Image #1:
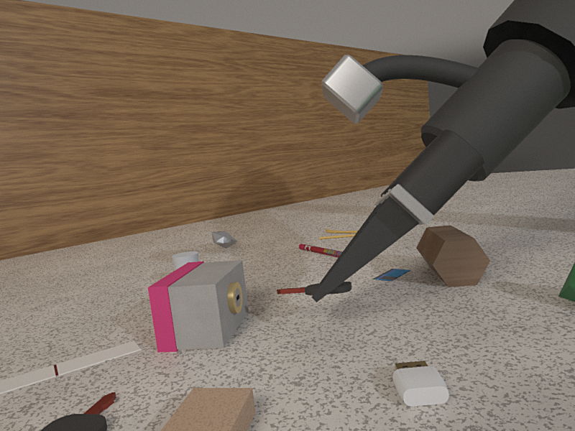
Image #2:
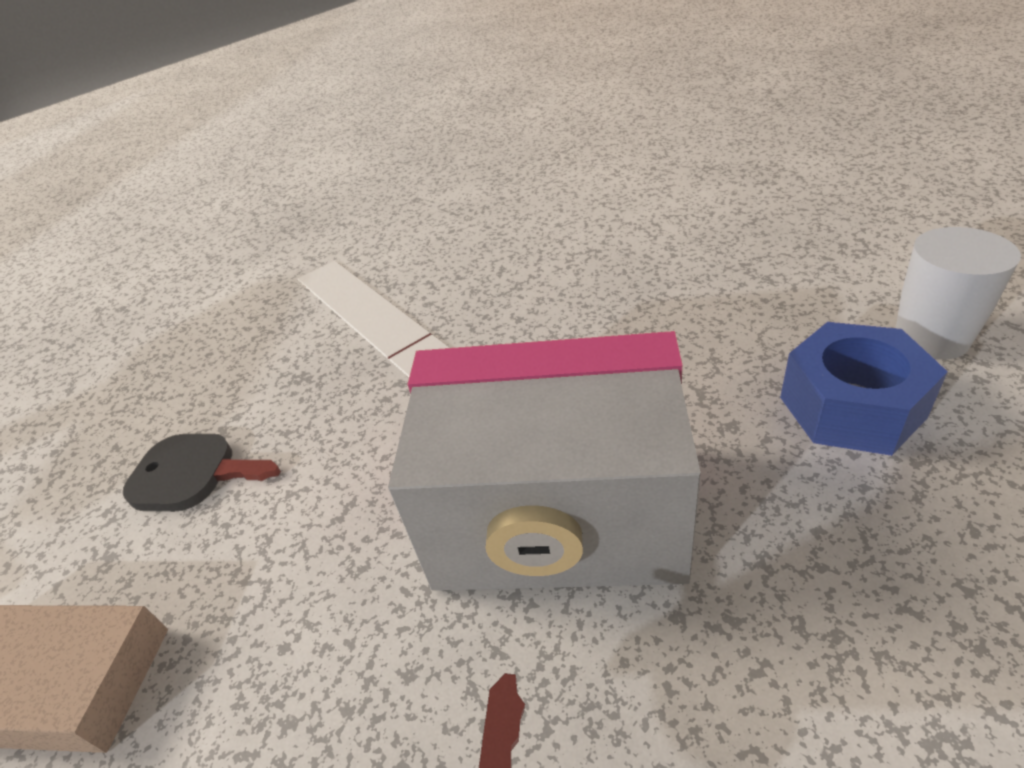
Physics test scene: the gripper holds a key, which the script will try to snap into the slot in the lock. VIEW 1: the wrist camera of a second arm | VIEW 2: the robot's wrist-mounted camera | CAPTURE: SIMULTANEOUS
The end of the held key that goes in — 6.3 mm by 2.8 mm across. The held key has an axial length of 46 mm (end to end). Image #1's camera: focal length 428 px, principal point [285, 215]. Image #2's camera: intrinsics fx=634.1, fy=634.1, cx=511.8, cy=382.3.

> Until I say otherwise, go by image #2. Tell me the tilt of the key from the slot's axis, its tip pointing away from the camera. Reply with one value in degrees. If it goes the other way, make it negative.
1
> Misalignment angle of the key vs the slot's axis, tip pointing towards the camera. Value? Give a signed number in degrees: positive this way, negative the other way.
-1
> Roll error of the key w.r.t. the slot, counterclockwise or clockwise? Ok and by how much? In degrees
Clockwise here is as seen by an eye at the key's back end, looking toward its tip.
10° clockwise
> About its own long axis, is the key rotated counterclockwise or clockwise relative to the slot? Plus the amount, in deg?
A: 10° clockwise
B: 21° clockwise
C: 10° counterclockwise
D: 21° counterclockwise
A
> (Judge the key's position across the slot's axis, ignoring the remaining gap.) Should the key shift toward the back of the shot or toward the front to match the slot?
Toward the back
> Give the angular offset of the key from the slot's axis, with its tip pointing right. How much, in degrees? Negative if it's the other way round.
4
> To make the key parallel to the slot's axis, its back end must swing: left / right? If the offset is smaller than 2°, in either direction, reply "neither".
right
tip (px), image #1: [277, 291]
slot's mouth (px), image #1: [237, 297]
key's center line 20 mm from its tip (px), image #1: [308, 289]
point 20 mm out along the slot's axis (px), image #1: [267, 295]
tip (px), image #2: [510, 677]
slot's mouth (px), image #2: [533, 550]
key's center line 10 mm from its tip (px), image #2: [502, 739]
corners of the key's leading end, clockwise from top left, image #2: [504, 672], [515, 674], [515, 681], [504, 680]
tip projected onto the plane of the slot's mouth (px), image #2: [517, 541]
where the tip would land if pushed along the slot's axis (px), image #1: [235, 294]
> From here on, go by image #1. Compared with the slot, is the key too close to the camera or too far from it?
Too close
